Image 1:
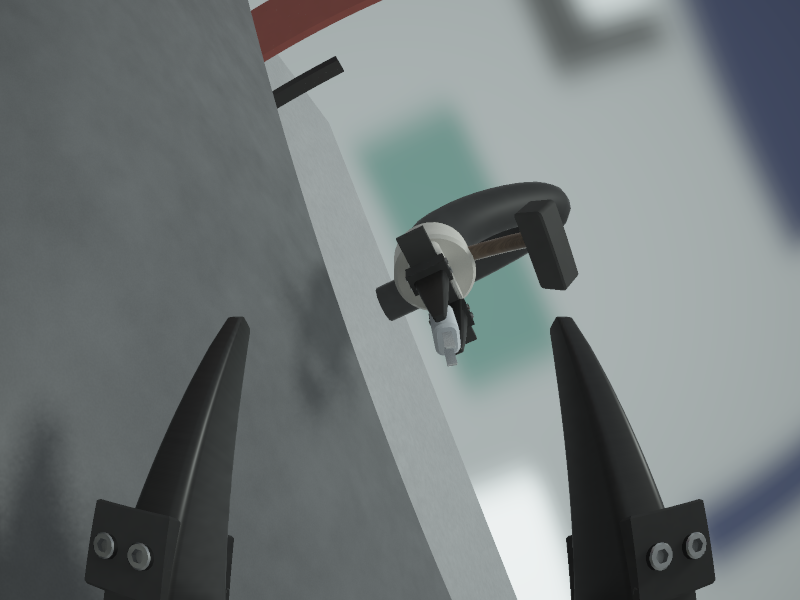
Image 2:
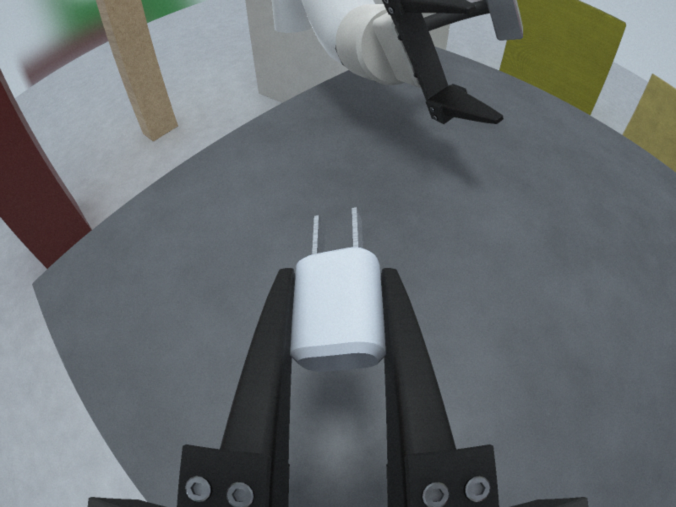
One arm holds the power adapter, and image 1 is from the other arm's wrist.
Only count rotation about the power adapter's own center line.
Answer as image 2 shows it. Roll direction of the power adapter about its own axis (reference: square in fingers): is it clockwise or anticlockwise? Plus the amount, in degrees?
anticlockwise, 17°

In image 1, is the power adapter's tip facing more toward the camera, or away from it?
toward
